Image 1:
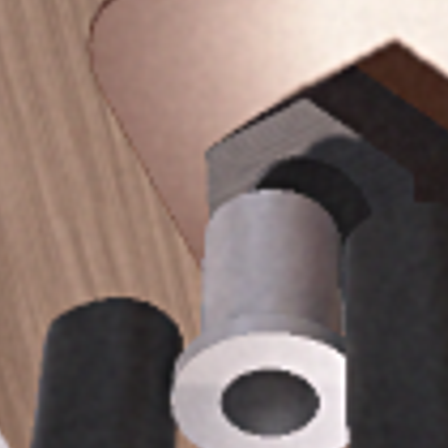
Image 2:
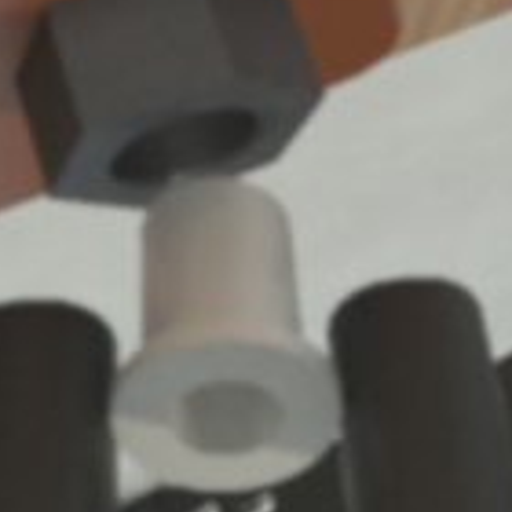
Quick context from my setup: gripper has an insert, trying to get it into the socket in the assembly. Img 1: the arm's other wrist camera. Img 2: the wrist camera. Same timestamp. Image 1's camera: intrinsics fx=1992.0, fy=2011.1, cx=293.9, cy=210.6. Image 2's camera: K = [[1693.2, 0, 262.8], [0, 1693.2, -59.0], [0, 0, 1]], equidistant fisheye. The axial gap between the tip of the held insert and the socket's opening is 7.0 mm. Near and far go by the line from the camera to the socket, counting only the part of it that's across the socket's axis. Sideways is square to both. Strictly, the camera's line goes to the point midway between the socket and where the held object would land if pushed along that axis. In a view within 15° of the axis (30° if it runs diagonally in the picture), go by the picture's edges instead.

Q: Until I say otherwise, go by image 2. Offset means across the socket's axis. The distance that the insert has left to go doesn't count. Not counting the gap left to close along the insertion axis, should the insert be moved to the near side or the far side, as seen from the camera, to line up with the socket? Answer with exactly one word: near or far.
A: near
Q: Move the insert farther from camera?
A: No
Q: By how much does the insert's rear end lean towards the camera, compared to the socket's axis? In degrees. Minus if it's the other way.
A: 30
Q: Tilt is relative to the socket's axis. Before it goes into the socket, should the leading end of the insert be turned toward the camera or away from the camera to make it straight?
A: toward
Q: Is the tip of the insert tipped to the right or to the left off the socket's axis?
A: right
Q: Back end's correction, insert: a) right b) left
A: a
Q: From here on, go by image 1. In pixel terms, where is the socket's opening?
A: [308, 223]
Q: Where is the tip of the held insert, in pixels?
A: [271, 240]
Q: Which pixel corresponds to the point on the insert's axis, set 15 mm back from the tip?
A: [270, 369]
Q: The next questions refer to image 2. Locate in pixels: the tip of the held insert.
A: [215, 234]
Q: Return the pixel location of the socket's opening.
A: [187, 148]
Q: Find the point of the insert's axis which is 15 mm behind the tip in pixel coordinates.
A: [224, 380]
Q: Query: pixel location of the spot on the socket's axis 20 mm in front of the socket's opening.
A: [270, 389]
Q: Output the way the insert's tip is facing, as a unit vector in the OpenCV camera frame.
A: [-0.06, -0.54, 0.84]
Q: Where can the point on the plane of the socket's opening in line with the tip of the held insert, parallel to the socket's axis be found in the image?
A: [187, 153]
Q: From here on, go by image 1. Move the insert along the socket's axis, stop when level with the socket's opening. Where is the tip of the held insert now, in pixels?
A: [305, 213]
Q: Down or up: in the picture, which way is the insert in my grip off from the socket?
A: up
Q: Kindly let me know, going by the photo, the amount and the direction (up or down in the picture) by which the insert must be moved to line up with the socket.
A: Down, 1 mm
